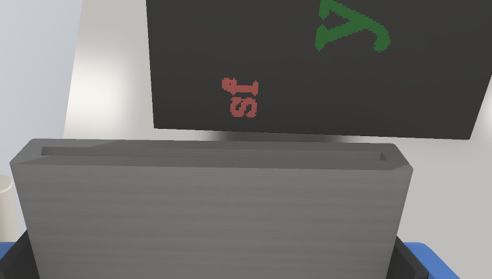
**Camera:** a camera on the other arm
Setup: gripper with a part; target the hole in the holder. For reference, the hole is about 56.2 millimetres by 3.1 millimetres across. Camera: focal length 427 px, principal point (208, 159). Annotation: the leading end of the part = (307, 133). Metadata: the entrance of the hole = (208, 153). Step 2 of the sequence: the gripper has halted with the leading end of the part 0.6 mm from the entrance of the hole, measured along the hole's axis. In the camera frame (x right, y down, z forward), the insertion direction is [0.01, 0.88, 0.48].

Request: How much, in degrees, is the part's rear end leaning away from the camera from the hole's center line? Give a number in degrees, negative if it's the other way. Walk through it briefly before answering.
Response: If it were straight, the part would be seen about 66° from end-on
It's seen about 65° from end-on
Its rear end leans 66 - 65 = 1° toward the camera, so its tip points away from the camera
Answer: -1

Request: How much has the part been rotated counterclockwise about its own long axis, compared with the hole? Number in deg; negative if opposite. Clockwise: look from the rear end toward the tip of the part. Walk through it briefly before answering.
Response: Across its tip, its midline runs from (162, 128) to (459, 138)
Matched to the hole, that would run from (161, 129) to (458, 137)
So it's rolled about 1° clockwise
Answer: -1

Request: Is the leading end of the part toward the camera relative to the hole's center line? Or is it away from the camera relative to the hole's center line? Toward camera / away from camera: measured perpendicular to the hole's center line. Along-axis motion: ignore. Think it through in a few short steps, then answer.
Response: Tip at (307, 133), hole at (208, 153)
Gap along the axis ≈ 0.6 mm
Pushed straight in, it lands at (307, 136)
Its miss has a component of 21.6 px away from the camera
Scale that way ≈ 2.64 px/mm
Offset = 21.6 / 2.64 = 8.2 mm
Answer: Away
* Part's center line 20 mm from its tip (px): (324, 14)
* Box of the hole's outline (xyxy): [35, 146, 387, 160]
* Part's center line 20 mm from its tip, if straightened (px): (321, 13)
